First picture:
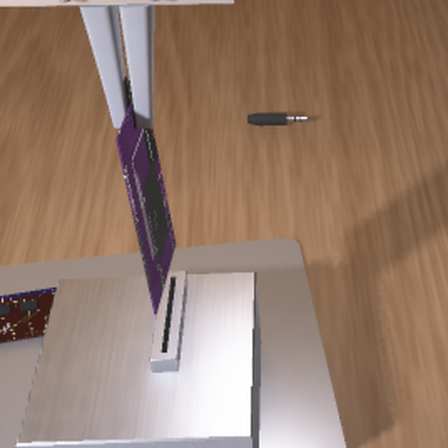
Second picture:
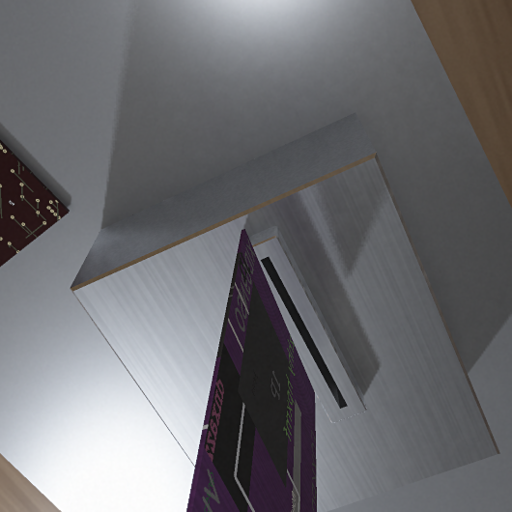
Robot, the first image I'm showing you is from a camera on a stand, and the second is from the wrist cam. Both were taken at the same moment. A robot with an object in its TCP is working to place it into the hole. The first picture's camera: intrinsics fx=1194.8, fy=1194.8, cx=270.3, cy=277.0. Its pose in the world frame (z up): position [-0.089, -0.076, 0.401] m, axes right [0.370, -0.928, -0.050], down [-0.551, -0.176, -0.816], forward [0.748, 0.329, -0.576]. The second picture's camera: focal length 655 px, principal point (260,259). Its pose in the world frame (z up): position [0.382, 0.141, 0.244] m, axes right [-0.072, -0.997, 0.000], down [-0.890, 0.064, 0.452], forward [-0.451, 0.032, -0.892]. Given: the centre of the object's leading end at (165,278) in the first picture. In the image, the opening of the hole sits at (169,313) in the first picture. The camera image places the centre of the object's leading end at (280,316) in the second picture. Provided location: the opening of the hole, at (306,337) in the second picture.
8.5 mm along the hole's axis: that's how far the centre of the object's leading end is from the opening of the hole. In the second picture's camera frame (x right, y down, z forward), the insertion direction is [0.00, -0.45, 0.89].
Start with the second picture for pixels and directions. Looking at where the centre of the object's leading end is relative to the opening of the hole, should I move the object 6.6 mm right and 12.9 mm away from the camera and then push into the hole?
Not yet. Swing the object's back end 4° right, pivoting on its tip. Turn it 5° counterclockwise, as seen from its back end. Then make that move, and push it straight in.
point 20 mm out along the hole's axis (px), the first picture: (164,275)
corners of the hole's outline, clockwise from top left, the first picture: (170,276), (176,276), (167,352), (161,353)
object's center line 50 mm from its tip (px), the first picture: (145,182)
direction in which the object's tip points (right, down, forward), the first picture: [0.12, 0.81, 0.57]
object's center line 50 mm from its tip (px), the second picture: (272,458)
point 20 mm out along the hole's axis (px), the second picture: (311,380)
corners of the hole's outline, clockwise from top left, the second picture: (260,259), (268,256), (347,405), (340,408)
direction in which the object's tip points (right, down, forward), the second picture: [0.06, -0.48, 0.88]
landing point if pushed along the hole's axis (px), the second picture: (279,300)
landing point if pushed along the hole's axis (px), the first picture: (167,294)
